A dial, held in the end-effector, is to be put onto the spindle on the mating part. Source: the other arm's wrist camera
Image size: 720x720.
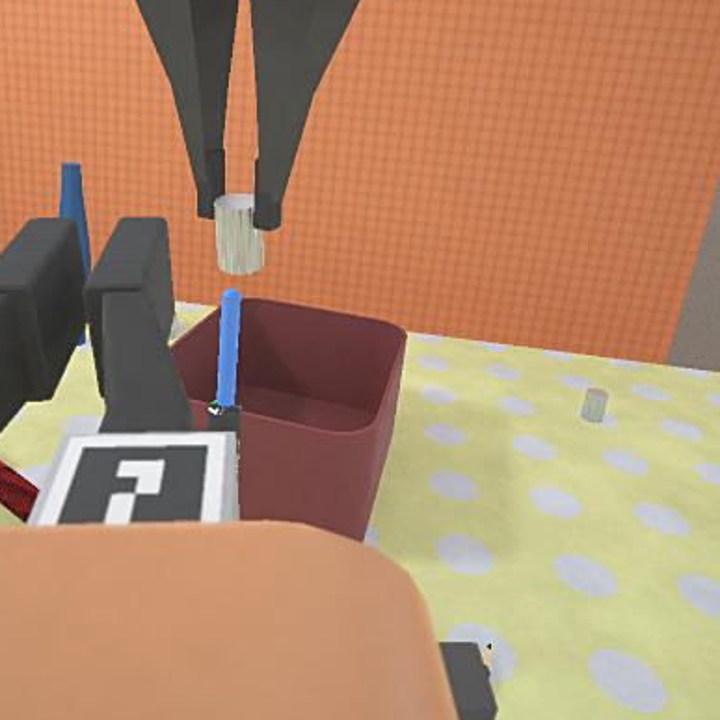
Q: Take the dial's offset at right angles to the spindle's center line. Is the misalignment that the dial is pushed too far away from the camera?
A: No
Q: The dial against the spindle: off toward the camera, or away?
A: toward the camera
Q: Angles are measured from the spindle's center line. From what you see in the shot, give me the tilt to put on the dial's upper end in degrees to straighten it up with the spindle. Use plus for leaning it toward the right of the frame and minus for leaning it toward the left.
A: 5°
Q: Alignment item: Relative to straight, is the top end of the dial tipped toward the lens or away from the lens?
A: The top end is tipped 9° toward the lens.
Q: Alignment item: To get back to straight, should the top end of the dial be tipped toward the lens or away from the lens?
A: The top end should be tipped 9° away from the lens.
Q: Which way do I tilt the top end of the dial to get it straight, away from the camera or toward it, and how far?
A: Away from the camera, 9 degrees
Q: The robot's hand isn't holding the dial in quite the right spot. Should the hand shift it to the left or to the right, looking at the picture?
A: It should shift it to the left.
